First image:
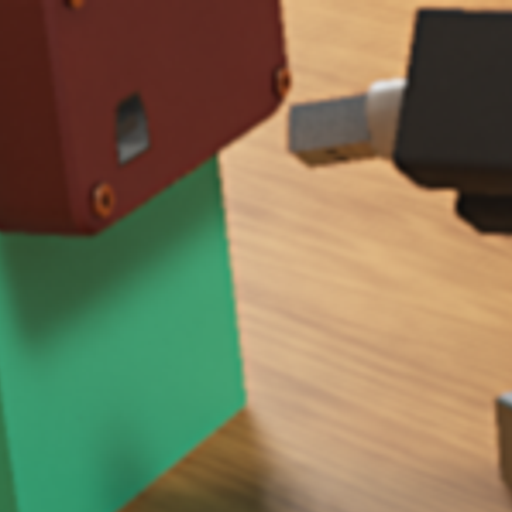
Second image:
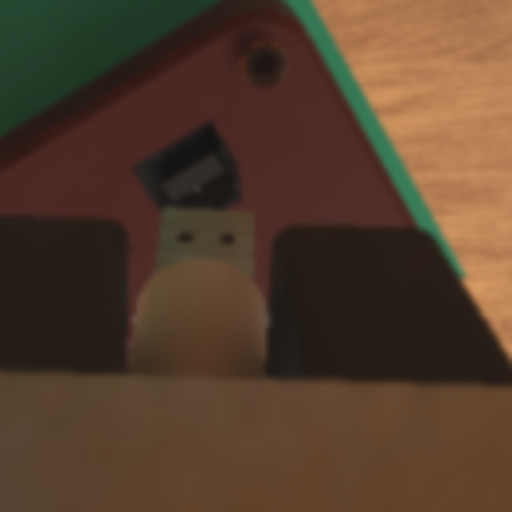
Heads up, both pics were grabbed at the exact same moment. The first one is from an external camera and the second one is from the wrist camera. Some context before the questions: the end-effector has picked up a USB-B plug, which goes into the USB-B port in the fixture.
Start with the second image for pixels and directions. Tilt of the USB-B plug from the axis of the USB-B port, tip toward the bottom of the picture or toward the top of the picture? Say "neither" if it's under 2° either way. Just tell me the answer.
Up

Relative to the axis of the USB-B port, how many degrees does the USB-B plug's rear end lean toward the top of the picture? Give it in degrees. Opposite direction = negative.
-11.1

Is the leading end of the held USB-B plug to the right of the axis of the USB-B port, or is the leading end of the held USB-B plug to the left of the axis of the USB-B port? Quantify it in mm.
0.6 mm right

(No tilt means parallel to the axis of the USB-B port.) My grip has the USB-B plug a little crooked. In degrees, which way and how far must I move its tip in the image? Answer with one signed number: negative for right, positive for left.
4.1°

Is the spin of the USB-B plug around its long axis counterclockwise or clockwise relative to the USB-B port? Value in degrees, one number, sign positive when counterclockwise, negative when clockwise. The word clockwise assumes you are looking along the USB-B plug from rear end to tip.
-33.2

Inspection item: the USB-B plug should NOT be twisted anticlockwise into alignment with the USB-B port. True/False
False

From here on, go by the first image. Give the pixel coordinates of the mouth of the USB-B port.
(131, 127)

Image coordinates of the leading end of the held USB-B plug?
(296, 135)

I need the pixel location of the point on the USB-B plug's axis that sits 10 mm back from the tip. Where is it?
(364, 125)

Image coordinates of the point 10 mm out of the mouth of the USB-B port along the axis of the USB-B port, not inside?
(194, 129)

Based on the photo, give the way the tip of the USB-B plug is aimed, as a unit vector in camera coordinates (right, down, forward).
[-0.95, 0.08, 0.31]

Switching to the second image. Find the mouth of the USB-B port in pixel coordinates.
(193, 179)

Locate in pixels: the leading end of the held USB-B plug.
(207, 245)

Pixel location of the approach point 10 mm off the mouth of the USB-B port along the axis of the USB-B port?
(196, 204)

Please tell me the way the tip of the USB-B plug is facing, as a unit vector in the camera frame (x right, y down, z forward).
[0.06, -0.54, 0.84]

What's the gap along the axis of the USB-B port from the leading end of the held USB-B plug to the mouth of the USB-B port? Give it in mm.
26.1 mm

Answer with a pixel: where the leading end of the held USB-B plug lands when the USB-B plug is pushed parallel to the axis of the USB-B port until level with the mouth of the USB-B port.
(198, 174)

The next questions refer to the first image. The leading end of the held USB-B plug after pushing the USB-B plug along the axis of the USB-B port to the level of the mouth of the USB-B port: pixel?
(128, 130)

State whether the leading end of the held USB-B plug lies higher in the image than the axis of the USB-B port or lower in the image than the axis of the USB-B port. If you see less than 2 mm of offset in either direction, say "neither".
neither

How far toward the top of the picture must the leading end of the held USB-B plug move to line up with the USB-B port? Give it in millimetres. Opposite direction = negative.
0.4

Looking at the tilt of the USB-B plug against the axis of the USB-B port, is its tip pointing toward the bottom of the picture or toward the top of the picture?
Down
